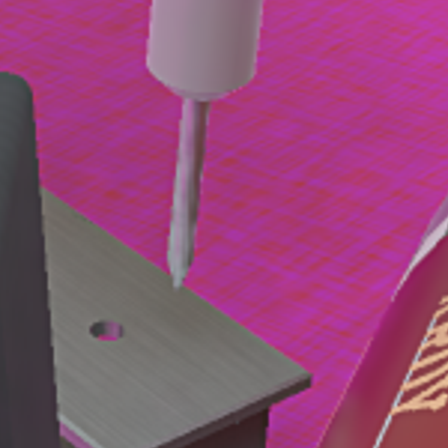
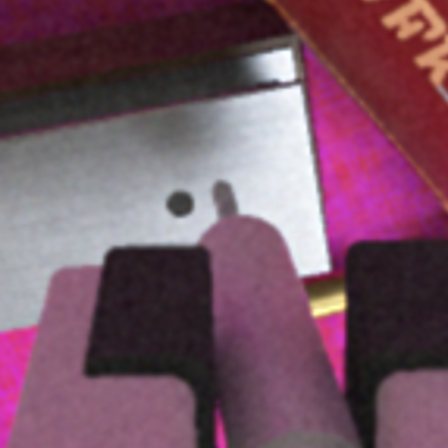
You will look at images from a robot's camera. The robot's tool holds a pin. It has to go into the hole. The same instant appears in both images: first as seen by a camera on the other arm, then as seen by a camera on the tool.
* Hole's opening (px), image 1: [107, 330]
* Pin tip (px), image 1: [177, 290]
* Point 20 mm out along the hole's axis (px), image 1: [117, 157]
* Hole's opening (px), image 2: [180, 204]
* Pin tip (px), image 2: [219, 180]
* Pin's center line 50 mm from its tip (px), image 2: [270, 368]
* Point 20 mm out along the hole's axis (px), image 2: [184, 265]
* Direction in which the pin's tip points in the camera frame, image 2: [-0.08, -0.42, 0.90]
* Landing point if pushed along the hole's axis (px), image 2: [216, 164]
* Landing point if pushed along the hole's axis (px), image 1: [172, 342]

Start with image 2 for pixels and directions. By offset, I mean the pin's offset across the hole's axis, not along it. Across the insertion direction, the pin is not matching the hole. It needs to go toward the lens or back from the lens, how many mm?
Back from the lens, 4.6 mm.

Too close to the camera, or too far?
Too close.

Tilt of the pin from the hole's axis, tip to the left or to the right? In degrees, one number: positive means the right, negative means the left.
-2

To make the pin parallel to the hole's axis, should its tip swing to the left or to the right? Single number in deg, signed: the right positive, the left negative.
2

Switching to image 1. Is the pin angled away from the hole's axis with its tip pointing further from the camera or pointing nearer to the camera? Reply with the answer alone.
Further
